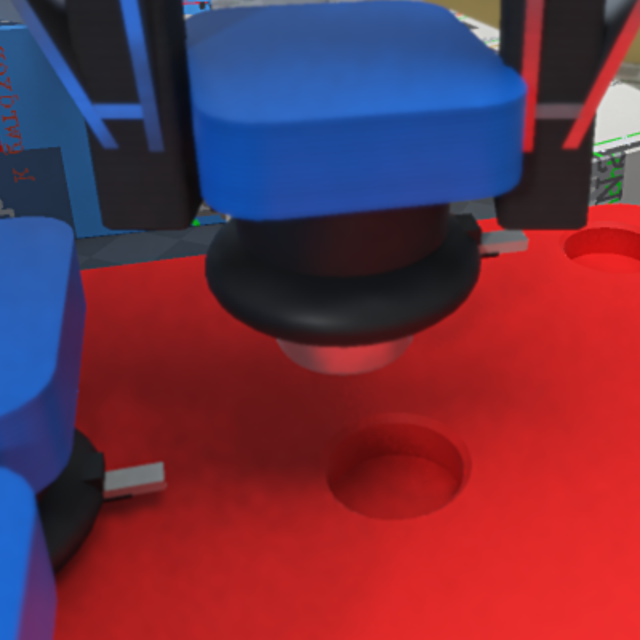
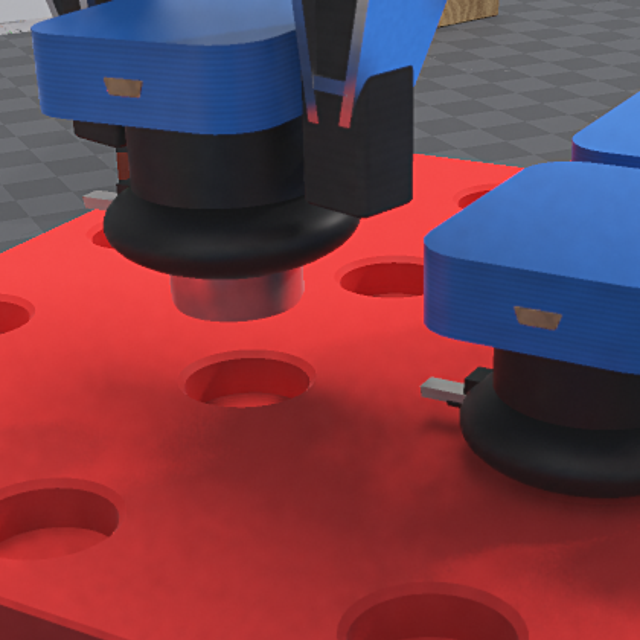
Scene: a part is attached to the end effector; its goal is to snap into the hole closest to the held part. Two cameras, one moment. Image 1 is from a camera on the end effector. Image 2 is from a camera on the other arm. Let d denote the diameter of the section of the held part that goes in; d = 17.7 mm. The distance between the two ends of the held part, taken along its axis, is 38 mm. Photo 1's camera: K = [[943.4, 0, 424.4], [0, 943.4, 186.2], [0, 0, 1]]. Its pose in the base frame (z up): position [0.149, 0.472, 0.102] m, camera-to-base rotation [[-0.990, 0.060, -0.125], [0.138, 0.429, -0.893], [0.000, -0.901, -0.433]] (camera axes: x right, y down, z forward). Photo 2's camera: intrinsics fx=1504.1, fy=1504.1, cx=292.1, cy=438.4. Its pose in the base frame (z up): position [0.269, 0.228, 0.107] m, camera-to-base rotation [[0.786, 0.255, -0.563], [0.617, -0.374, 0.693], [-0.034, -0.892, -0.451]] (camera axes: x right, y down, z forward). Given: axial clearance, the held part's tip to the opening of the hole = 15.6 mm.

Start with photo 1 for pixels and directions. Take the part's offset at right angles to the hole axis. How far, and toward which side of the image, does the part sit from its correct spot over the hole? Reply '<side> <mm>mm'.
left 5.8mm
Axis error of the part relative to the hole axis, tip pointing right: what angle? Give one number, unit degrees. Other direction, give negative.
-1.3
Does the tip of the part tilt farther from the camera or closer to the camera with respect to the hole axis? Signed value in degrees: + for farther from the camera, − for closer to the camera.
0.2
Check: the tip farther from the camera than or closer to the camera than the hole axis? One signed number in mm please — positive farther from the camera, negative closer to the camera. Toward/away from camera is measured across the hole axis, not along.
6.7
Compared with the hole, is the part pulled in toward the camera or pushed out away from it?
Pushed out
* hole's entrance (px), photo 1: [395, 462]
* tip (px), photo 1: [345, 334]
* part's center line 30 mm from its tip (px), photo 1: [342, 117]
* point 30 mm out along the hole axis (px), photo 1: [391, 262]
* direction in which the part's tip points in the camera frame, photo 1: [-0.02, 0.90, 0.43]
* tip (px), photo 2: [238, 298]
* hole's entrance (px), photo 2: [246, 377]
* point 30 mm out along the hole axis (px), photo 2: [236, 174]
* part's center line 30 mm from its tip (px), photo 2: [222, 73]
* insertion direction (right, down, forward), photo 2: [0.03, 0.89, 0.45]
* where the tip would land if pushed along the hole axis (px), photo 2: [243, 403]
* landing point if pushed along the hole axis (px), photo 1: [349, 430]
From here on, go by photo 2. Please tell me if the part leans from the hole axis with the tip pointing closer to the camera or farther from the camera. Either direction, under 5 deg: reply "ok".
ok
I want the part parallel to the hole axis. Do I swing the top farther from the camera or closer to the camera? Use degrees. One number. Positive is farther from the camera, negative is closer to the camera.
-1.0
